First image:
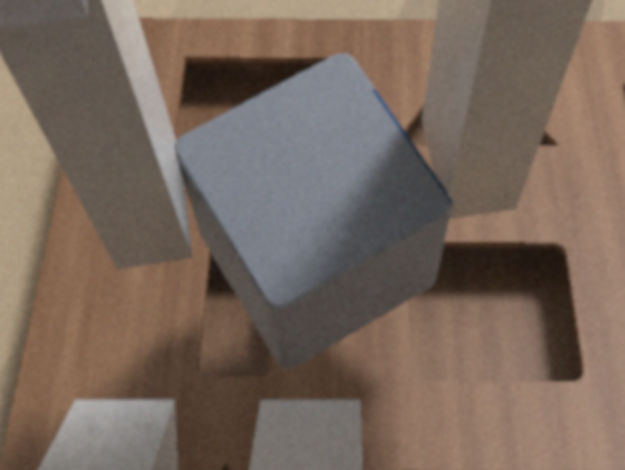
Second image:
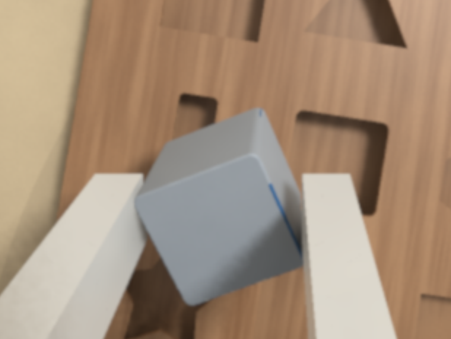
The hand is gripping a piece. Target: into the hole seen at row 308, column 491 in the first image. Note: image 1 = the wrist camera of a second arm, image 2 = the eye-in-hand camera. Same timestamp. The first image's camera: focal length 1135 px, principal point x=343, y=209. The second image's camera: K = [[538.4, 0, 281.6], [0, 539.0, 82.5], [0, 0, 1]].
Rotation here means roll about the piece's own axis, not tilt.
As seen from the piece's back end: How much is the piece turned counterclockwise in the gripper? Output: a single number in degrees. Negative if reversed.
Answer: 22
